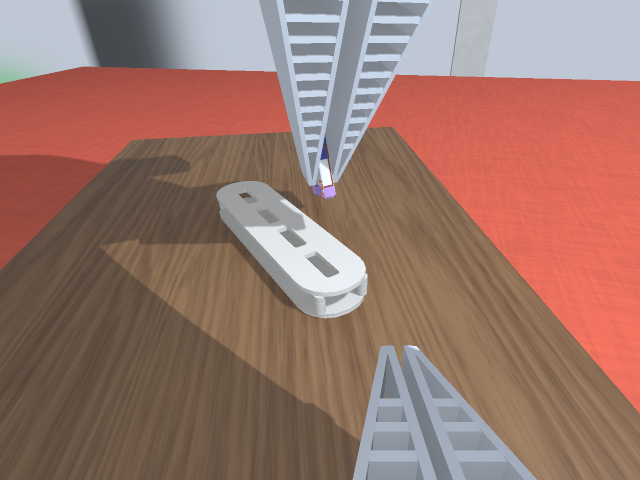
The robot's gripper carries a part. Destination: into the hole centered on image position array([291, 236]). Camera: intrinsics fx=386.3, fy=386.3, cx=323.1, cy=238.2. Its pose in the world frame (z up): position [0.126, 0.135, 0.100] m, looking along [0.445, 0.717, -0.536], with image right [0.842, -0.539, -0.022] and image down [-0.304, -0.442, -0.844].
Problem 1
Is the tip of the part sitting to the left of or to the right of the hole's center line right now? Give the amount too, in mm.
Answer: 16.9 mm right
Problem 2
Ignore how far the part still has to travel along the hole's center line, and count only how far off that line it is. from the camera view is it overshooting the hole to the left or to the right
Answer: to the right
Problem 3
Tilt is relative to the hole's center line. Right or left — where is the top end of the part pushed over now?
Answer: It is pushed over to the left.
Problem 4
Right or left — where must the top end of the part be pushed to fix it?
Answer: It must be pushed to the right.
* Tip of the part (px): [324, 195]
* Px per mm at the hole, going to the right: 2.0
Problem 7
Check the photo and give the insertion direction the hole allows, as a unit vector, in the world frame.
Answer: [0.00, 0.00, -1.00]
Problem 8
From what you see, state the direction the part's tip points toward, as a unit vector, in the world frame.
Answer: [0.00, -0.30, -0.95]
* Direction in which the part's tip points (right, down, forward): [0.18, 0.94, 0.30]
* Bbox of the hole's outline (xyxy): [276, 226, 307, 248]
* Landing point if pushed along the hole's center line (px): [325, 231]
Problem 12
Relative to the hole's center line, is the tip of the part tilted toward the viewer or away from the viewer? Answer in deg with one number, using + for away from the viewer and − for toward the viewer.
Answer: -15
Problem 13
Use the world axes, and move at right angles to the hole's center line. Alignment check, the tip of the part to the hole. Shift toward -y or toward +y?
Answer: +y
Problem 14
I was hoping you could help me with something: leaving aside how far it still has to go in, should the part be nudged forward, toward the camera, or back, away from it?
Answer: forward
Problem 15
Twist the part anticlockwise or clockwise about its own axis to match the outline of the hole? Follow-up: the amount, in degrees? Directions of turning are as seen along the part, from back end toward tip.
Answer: 12° anticlockwise
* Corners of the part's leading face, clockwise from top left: [315, 194], [322, 192], [334, 197], [326, 199]
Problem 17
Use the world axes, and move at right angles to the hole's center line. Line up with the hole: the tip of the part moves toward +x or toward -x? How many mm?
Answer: 16.5 mm -x
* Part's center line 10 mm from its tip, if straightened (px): [323, 176]
